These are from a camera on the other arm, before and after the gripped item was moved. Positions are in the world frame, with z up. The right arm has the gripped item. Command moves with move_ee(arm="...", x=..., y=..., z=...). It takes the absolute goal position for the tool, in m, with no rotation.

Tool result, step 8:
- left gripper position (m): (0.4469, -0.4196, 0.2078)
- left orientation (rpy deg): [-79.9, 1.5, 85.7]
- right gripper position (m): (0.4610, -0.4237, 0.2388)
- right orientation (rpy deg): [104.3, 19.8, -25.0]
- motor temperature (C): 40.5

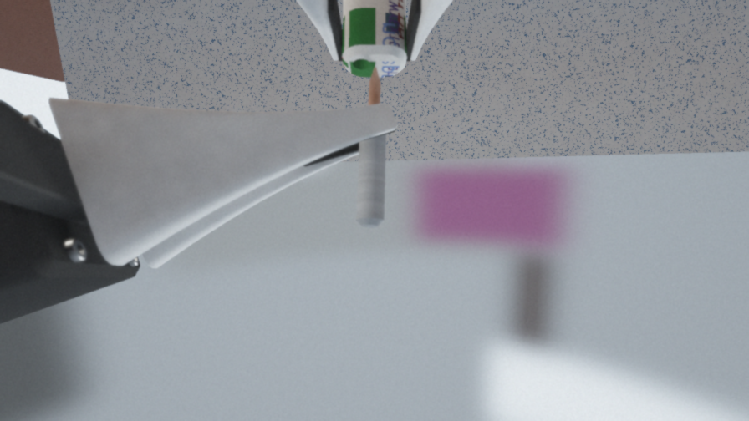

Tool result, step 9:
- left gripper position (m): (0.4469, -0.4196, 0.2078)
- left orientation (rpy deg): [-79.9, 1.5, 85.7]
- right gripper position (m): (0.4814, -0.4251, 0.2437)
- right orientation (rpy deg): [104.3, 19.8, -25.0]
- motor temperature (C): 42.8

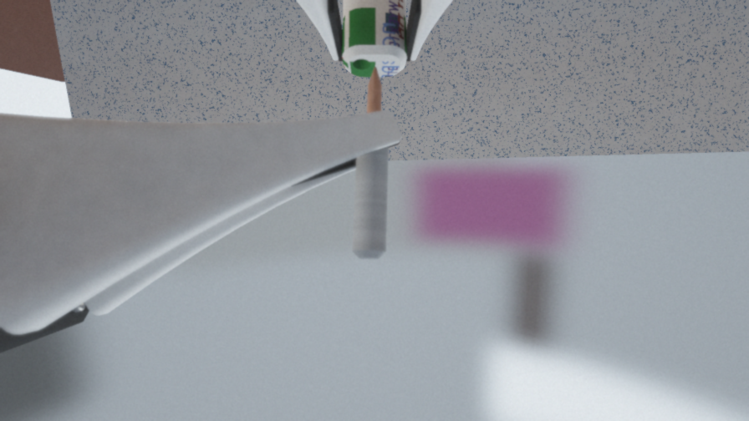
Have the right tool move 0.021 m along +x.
move_ee(arm="right", x=0.5024, y=-0.4251, z=0.2437)
